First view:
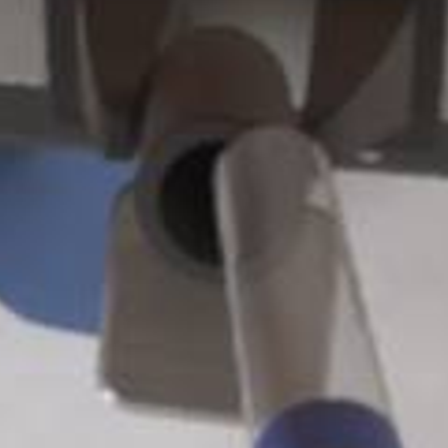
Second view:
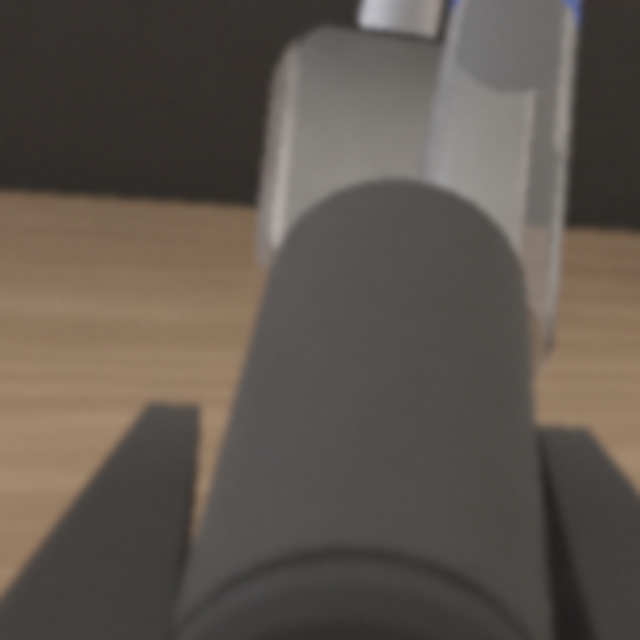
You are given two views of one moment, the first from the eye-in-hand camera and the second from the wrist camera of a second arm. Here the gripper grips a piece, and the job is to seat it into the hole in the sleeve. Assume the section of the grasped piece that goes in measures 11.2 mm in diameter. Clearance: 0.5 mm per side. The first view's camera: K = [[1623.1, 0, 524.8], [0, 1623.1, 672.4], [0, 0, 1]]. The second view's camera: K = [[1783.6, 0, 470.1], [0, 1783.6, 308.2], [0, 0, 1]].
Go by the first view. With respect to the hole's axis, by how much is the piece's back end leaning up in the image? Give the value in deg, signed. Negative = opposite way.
-10
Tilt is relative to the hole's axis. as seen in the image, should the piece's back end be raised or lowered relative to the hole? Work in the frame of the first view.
it should be raised.
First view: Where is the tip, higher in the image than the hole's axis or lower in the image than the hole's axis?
Higher
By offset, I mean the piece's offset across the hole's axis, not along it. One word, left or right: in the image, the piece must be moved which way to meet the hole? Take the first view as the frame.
left
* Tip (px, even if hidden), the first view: (273, 179)
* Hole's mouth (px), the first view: (222, 205)
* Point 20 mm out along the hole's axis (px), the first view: (222, 269)
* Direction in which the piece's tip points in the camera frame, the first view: [-0.20, -0.66, 0.72]
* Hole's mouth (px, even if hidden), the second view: (397, 299)
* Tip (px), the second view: (467, 342)
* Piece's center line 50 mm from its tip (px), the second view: (513, 23)
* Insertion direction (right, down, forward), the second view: [0.00, 0.40, -0.92]
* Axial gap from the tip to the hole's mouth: 1 mm
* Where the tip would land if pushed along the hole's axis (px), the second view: (467, 349)
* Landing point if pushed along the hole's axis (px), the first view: (273, 176)
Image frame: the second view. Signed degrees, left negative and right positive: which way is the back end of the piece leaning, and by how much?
+4°
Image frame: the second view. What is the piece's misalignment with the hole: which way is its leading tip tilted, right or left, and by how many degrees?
Left, 4 degrees
